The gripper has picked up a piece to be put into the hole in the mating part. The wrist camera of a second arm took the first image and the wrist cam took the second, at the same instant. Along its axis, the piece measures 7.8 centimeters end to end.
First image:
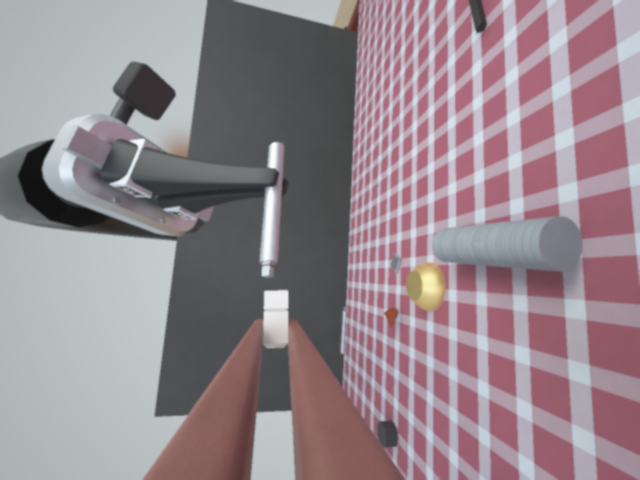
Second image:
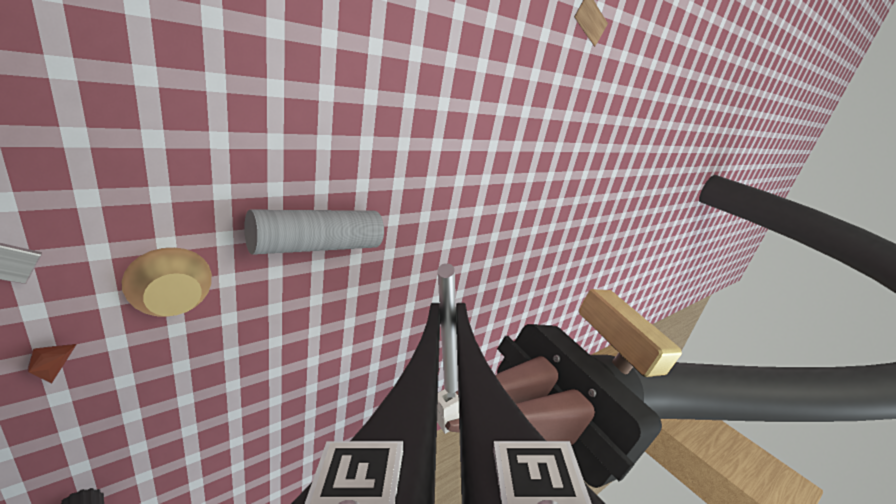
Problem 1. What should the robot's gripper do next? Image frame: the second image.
Turn the piece 31 degrees anticlockwise, as seen from its rear end. Move the piece 2.1 mm to the left and 3.8 mm away from the viewer. Then guide it straight in.

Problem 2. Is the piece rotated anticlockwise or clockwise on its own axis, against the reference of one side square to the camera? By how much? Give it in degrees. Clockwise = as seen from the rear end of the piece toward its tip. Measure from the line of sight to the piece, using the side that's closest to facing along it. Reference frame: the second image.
Hard to tell from this view: probably between 20 degrees clockwise and 15 degrees anticlockwise. I'd look again from closer, or from another side.

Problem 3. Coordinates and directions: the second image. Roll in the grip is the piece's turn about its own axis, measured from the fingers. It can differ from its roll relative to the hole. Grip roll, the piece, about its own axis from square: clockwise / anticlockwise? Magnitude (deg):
Can't tell exactly from this view: somewhere between 25 degrees clockwise and 7 degrees anticlockwise. I'd look again from closer, or from another side.
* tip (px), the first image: (267, 276)
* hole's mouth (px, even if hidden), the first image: (276, 292)
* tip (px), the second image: (451, 394)
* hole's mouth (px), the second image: (447, 397)
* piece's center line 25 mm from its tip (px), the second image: (449, 360)
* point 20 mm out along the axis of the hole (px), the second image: (446, 373)
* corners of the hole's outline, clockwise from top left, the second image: (441, 396), (448, 392), (453, 398), (445, 402)
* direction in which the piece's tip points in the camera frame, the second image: [0.03, 0.82, 0.57]
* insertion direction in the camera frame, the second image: [0.01, 0.80, 0.60]
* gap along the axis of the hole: 8.0 mm
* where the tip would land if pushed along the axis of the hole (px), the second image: (451, 403)
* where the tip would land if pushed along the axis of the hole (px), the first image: (267, 293)
